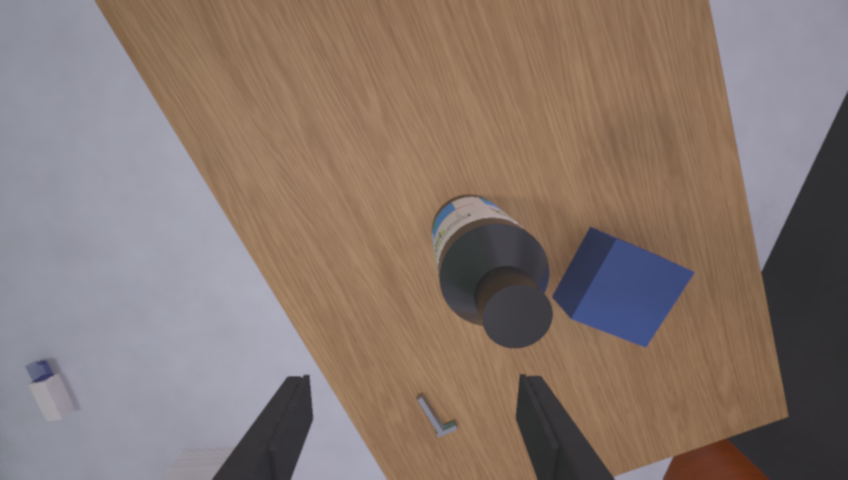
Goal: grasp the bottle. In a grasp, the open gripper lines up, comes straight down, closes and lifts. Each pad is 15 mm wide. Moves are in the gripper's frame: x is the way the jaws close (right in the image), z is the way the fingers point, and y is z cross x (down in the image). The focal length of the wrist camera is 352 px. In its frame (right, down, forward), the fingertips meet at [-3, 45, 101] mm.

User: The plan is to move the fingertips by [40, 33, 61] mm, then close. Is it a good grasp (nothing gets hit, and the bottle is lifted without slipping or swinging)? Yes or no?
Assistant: No
